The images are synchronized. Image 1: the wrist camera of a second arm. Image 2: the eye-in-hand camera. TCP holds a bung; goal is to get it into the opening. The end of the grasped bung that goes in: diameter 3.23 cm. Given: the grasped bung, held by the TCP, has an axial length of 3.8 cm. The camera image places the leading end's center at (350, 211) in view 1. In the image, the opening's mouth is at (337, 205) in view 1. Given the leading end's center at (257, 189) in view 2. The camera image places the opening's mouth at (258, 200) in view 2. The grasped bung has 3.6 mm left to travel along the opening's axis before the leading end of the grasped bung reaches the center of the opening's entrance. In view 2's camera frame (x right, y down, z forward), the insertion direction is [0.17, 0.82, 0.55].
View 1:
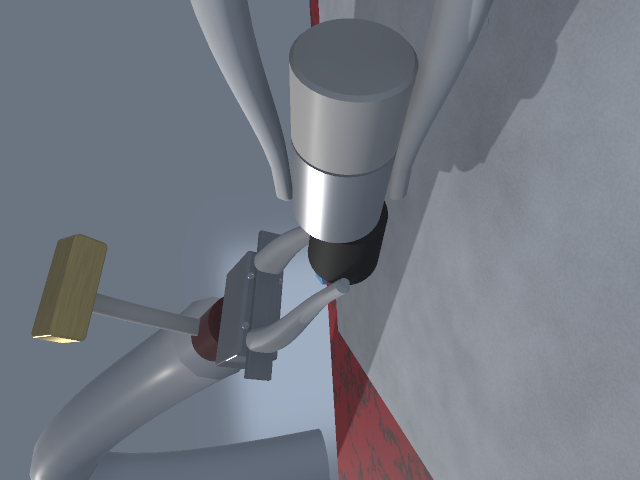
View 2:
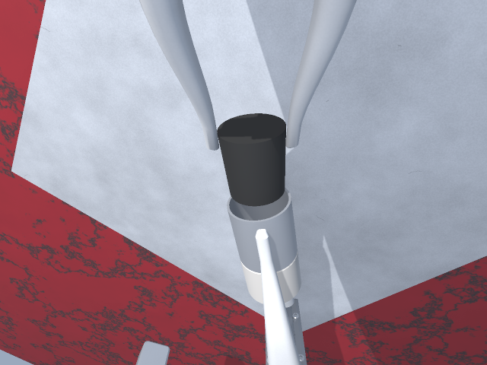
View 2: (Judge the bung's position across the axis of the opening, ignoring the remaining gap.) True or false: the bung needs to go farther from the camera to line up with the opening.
False
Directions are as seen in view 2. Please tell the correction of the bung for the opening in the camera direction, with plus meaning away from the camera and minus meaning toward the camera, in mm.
-5.8 mm
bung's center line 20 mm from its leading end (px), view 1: (346, 235)
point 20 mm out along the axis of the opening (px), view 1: (334, 232)
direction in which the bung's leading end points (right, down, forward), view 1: [0.04, -0.47, -0.88]
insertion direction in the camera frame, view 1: [0.04, -0.53, -0.85]
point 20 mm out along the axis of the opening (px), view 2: (252, 170)
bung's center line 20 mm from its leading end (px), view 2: (254, 158)
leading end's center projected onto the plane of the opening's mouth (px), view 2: (258, 194)
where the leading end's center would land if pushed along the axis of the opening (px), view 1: (351, 206)
